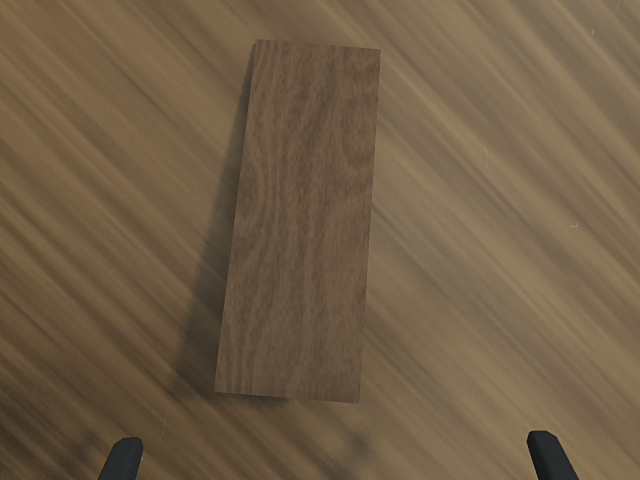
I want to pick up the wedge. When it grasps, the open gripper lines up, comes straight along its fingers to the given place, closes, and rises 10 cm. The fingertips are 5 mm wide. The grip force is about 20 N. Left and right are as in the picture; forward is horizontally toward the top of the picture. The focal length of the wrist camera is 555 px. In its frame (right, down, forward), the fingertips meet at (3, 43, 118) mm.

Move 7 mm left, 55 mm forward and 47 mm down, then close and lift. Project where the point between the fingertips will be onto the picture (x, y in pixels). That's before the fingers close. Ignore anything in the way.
(309, 173)

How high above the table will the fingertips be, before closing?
11 mm

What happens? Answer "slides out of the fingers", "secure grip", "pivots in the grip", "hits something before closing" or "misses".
secure grip
